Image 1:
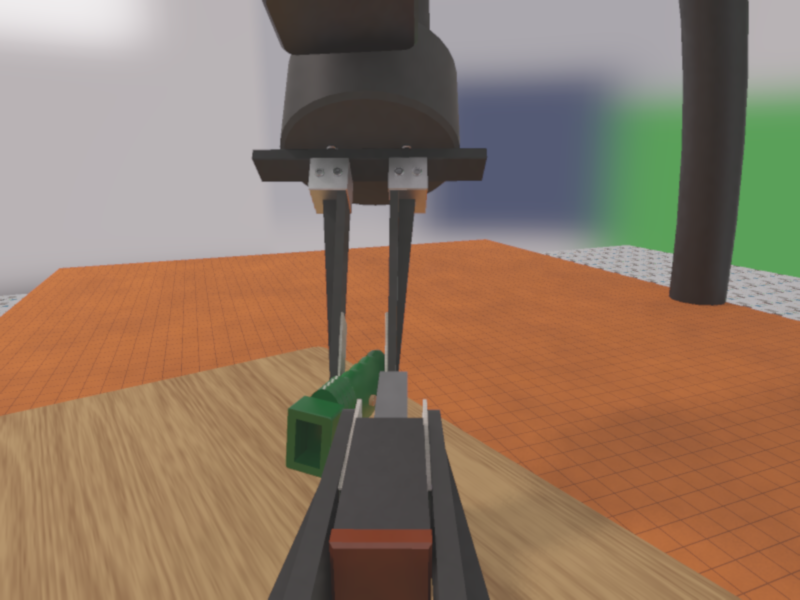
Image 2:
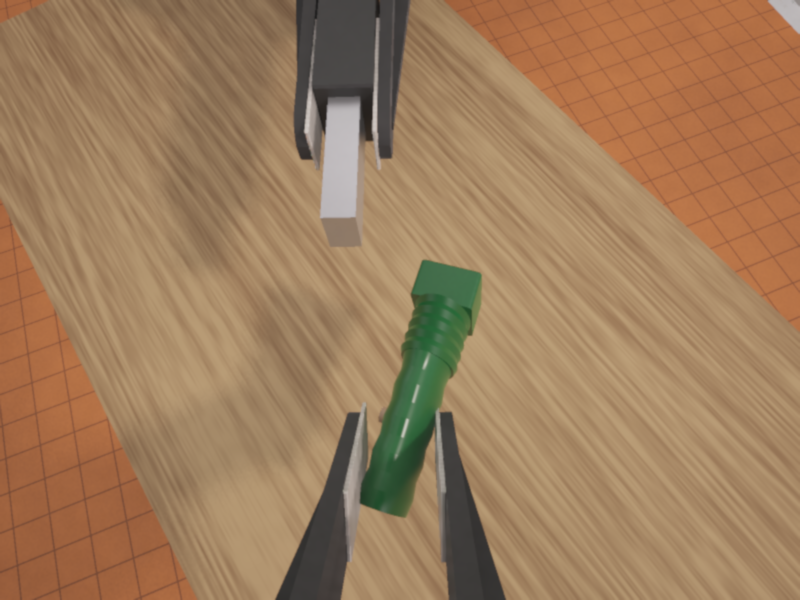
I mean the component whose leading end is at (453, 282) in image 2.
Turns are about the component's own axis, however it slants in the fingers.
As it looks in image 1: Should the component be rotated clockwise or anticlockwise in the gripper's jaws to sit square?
Anticlockwise
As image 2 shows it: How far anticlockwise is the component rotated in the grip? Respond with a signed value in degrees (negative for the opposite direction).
+5.7
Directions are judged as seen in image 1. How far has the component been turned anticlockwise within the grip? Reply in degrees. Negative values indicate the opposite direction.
-5.7
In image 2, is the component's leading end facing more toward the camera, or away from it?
Away
